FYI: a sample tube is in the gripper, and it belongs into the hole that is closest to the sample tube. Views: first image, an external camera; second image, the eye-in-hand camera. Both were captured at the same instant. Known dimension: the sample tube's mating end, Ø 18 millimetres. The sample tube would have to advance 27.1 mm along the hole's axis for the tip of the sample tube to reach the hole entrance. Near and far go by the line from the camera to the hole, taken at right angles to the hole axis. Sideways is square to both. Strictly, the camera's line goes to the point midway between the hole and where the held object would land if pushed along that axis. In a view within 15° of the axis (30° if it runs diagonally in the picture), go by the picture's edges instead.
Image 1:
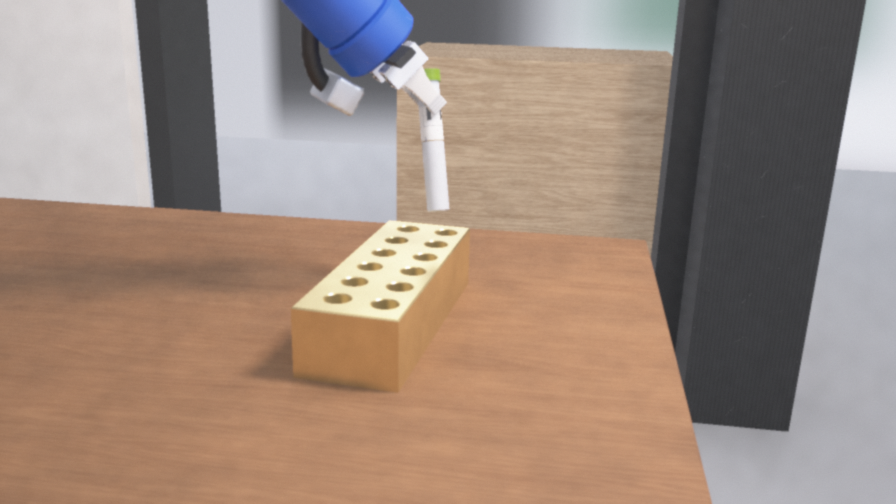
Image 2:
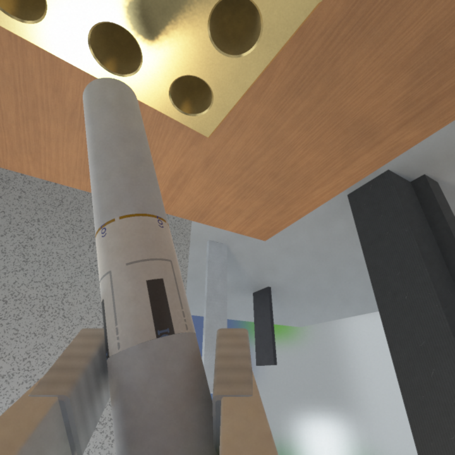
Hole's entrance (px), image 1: [436, 244]
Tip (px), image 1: [438, 211]
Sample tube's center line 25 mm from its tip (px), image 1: [435, 180]
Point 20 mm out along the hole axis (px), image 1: [436, 220]
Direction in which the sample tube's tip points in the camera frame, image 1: [0.08, 1.00, 0.04]
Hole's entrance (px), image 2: [116, 51]
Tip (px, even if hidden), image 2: [111, 100]
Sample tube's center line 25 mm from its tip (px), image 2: [119, 149]
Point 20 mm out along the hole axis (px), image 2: [104, 81]
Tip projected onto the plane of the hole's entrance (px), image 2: [125, 58]
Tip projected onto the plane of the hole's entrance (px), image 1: [437, 242]
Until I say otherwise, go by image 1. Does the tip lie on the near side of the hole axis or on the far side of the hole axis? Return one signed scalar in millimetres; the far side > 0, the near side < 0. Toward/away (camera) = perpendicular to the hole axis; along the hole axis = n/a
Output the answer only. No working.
4
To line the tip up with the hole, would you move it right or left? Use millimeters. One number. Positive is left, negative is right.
1
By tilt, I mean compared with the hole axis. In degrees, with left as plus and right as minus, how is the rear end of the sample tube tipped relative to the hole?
+6°
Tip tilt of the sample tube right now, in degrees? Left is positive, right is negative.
-6°
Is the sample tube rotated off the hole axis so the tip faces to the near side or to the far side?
Near side
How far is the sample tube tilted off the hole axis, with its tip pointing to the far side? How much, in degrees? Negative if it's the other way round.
-17
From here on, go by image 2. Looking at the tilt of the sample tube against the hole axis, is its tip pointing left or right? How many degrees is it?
15 degrees left
